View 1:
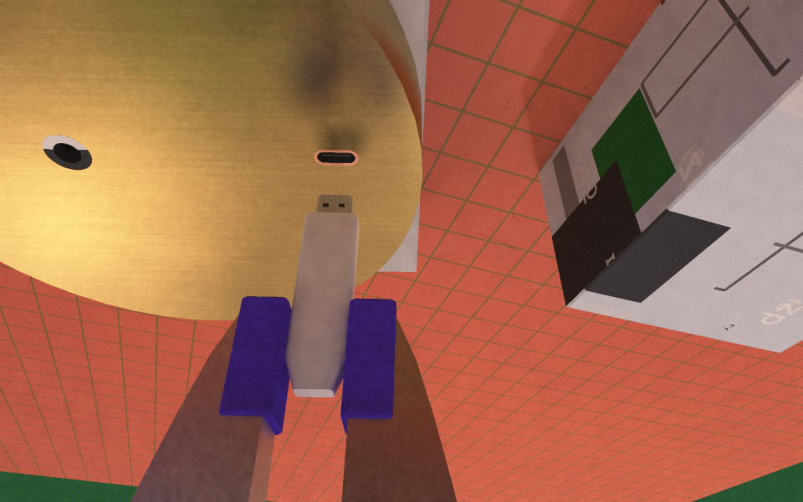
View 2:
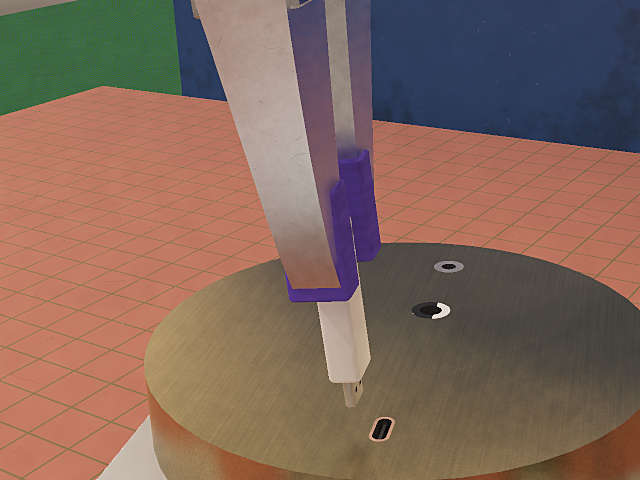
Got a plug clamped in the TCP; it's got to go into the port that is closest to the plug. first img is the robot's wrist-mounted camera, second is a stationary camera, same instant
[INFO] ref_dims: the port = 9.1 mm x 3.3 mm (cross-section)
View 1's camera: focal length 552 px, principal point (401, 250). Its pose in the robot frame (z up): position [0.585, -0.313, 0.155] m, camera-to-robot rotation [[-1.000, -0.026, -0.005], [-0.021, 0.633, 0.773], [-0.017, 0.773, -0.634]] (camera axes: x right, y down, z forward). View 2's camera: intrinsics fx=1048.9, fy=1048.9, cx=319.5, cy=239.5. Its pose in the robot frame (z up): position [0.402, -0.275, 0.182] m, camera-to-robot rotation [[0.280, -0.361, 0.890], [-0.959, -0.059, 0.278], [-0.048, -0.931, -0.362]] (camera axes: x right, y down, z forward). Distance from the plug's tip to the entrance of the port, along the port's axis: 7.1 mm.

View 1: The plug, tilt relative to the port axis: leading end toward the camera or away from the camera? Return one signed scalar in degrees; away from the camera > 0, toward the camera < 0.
-5.6

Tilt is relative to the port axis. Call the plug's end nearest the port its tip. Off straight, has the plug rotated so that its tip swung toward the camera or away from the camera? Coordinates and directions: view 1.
Toward the camera

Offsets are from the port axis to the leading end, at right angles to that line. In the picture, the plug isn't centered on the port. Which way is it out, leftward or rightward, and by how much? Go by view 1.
Rightward, 1.1 mm

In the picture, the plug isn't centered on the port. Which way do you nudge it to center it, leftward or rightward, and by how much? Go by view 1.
Leftward, 1.1 mm

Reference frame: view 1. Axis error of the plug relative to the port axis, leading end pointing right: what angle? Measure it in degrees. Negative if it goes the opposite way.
-0.9

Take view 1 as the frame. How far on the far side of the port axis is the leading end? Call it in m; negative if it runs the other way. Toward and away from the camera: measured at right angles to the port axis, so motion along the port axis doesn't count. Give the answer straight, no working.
0.0060

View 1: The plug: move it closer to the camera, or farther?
Closer
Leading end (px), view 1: (335, 197)
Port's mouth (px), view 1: (336, 157)
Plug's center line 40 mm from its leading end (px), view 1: (317, 356)
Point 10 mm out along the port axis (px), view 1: (332, 187)
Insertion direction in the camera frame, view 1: [0.02, -0.77, 0.63]
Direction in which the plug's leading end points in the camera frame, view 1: [0.02, -0.83, 0.55]
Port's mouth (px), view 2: (382, 429)
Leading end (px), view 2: (354, 398)
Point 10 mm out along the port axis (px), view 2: (380, 390)
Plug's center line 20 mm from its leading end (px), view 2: (342, 317)
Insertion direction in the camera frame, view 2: [0.05, 0.93, 0.36]
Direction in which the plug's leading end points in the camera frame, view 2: [0.14, 0.93, 0.33]
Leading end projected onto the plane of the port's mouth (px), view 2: (355, 426)
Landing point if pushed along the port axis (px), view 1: (338, 176)

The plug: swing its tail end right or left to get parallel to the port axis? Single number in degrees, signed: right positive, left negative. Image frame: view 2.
5.4

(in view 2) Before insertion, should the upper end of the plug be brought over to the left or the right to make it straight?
right
